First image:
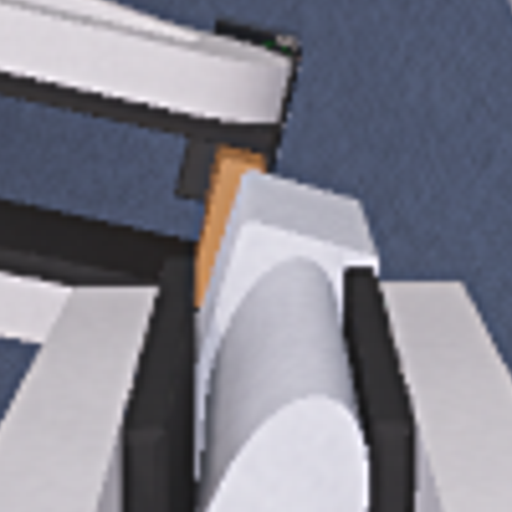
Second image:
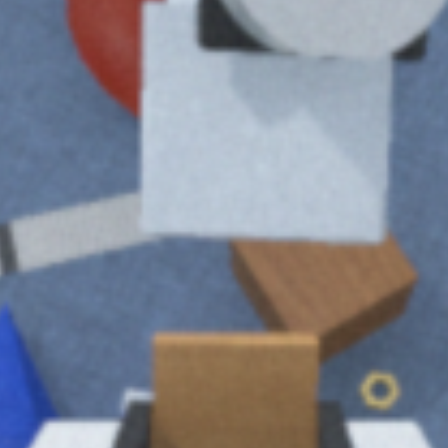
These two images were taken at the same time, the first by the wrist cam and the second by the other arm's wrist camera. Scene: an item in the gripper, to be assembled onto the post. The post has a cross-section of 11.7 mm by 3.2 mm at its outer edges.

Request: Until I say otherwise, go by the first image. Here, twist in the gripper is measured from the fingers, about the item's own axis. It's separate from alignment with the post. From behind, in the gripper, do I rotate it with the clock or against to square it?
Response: against

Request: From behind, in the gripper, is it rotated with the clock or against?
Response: with

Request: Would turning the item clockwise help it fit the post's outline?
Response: No.

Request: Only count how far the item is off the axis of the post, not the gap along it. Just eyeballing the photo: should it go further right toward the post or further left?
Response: It should go further left.

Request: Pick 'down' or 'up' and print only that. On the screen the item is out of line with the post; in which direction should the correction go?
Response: up
